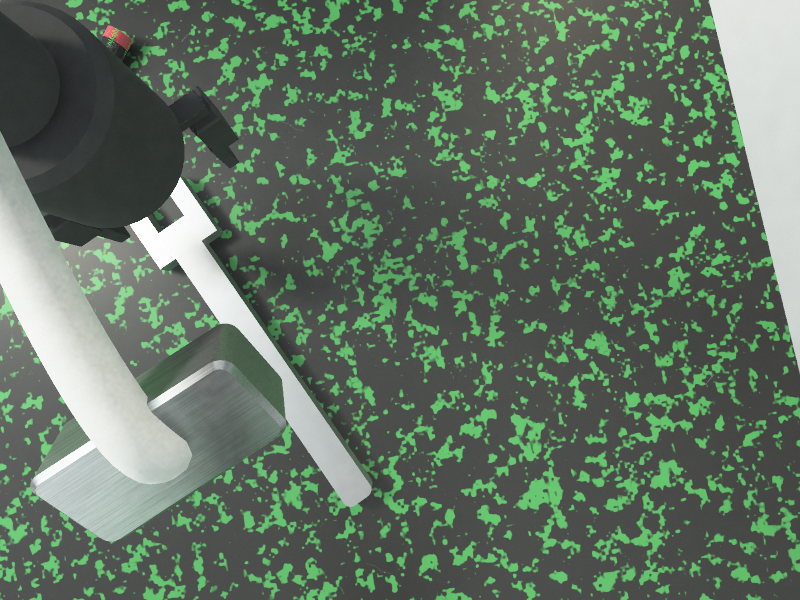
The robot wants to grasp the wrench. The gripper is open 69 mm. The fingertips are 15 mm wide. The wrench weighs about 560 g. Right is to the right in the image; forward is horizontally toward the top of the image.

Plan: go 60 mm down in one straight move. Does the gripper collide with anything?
Yes
